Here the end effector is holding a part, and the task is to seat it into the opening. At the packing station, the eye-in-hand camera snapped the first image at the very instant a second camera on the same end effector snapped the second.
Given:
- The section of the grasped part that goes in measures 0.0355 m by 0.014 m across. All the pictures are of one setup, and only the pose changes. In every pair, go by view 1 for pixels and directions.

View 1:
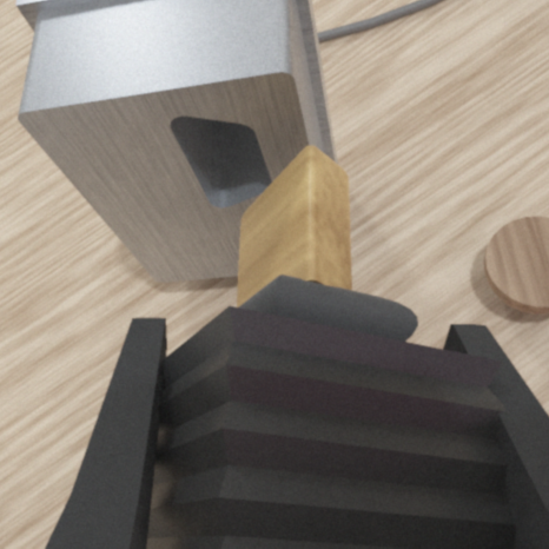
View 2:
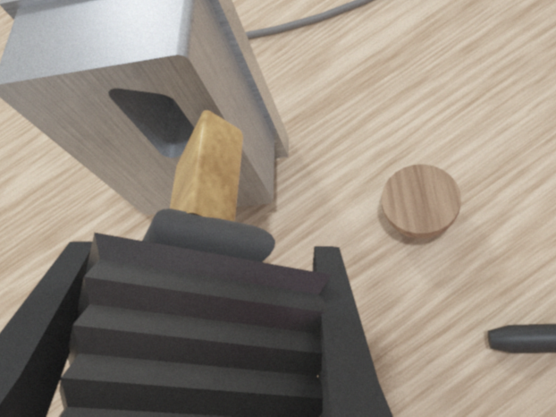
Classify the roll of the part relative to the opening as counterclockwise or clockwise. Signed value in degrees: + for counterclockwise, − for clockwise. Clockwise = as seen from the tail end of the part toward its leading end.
-37

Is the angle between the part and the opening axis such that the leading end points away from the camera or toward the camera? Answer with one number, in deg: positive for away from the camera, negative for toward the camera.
0

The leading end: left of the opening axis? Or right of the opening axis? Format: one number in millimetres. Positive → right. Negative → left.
16.5
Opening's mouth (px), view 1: (227, 164)

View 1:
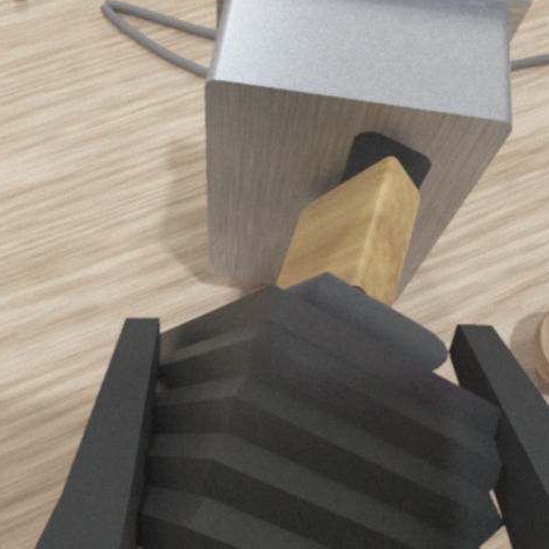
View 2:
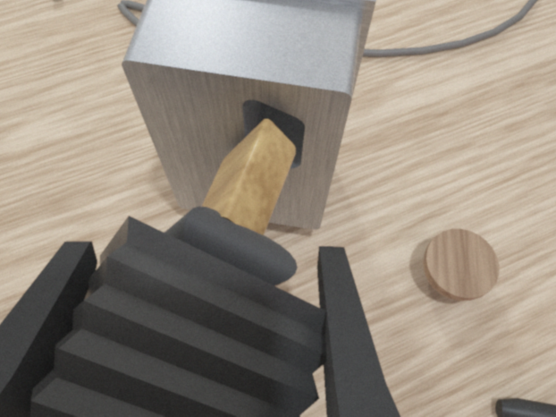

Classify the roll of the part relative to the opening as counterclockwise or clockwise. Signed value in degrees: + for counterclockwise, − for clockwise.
-26

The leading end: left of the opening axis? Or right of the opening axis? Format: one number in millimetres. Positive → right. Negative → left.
-2.8
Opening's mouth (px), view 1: (378, 187)

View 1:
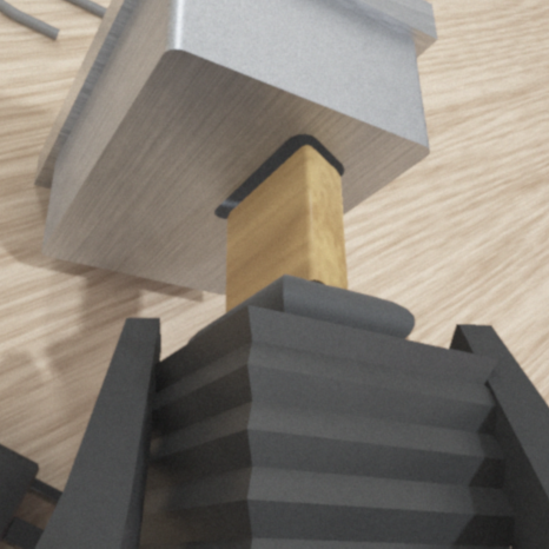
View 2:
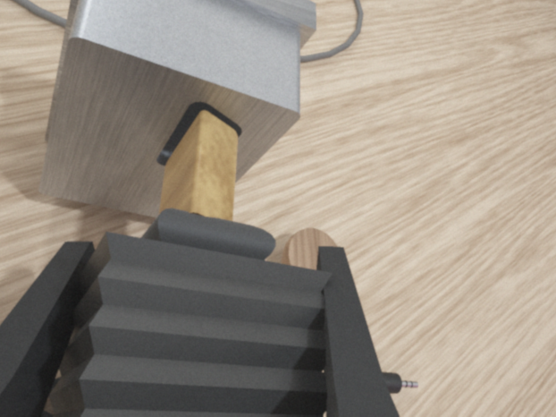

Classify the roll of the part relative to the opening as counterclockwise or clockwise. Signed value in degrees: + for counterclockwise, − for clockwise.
0

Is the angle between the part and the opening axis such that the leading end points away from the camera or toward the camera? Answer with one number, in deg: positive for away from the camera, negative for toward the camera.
0

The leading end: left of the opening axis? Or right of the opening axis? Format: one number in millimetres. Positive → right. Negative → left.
1.1
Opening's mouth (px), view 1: (282, 187)

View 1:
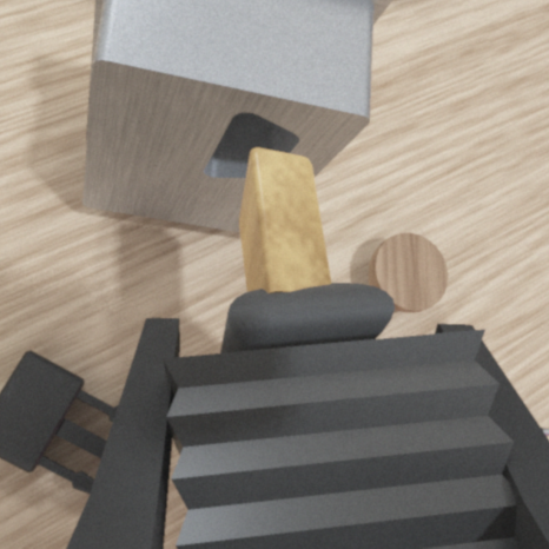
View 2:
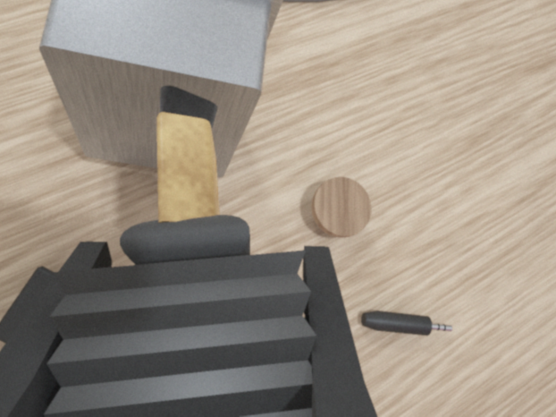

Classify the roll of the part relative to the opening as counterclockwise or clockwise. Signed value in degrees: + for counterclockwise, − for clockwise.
11

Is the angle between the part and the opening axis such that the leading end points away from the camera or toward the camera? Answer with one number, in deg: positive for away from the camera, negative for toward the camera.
5

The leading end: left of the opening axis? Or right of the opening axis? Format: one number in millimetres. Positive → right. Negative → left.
5.9
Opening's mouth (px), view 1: (251, 152)

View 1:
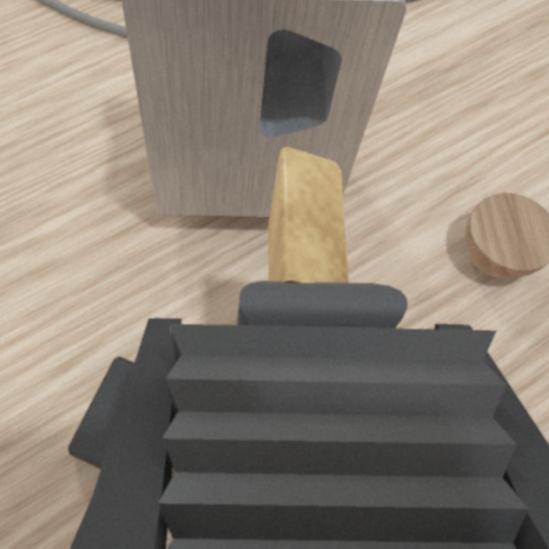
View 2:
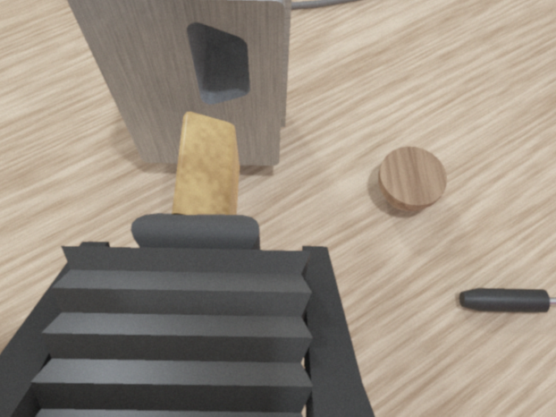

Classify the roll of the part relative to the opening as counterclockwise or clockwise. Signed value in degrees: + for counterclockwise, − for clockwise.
0

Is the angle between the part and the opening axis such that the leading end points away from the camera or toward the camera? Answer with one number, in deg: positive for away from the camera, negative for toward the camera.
0

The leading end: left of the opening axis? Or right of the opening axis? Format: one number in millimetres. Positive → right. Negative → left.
0.0
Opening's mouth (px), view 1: (298, 90)
